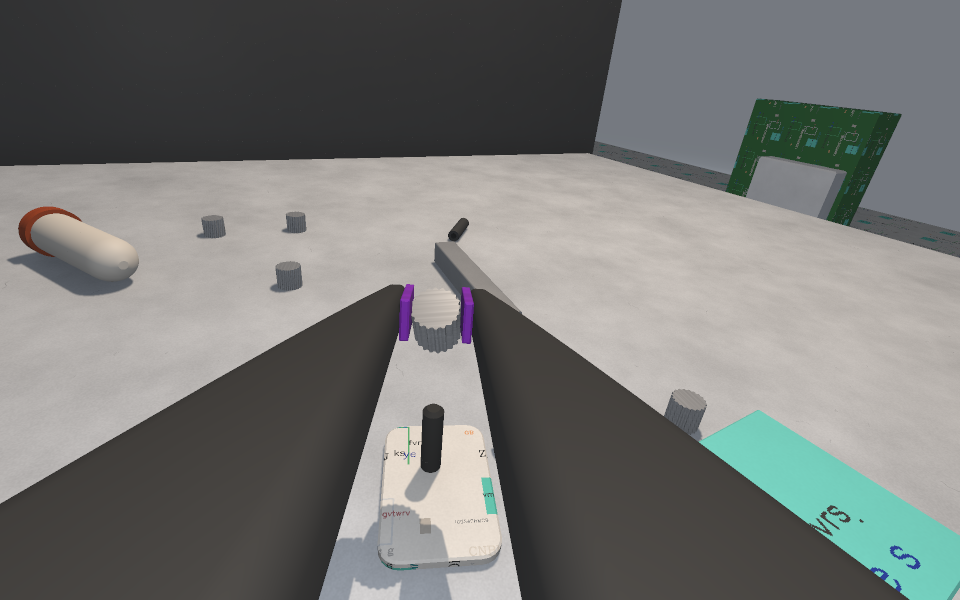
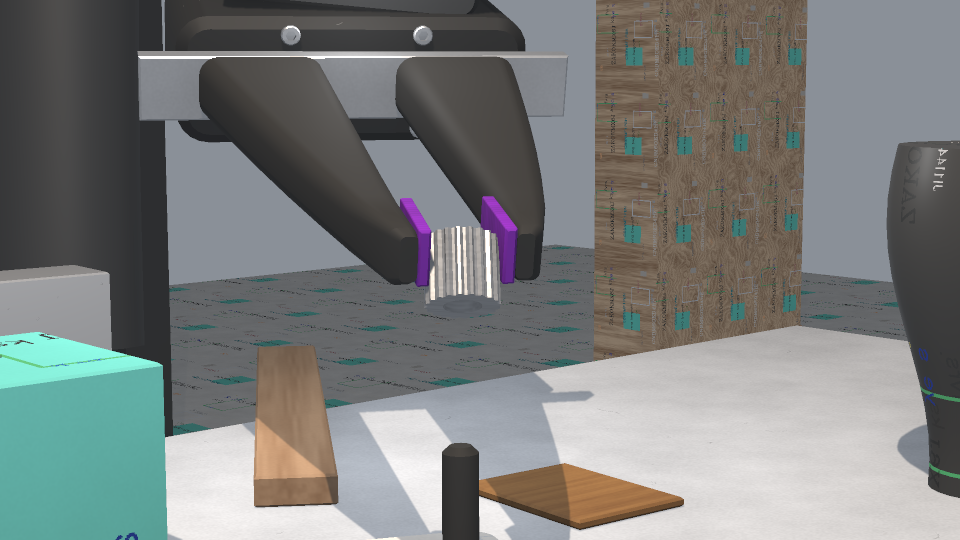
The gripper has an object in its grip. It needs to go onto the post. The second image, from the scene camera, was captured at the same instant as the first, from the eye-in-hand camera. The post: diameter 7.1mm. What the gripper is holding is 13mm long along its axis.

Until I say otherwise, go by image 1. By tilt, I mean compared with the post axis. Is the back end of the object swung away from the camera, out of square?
No
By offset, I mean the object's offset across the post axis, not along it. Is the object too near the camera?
No
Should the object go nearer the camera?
Yes
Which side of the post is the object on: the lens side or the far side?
the far side
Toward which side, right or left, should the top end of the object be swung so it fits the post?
right
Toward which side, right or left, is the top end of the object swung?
left
